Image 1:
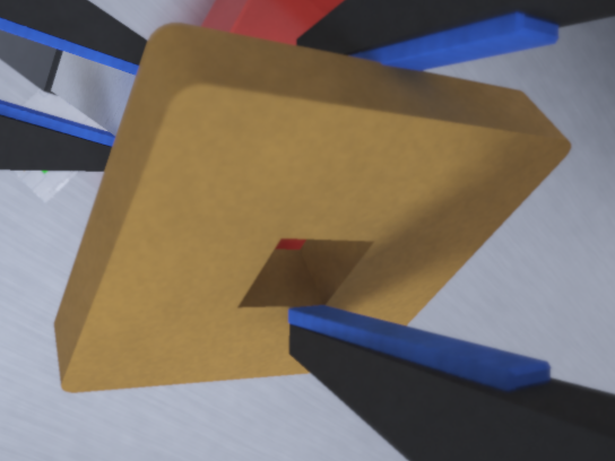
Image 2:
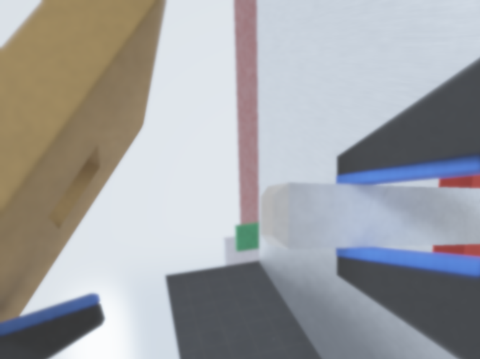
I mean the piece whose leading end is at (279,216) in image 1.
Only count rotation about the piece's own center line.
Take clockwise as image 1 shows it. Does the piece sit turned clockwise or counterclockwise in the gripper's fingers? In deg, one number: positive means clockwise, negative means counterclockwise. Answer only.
3
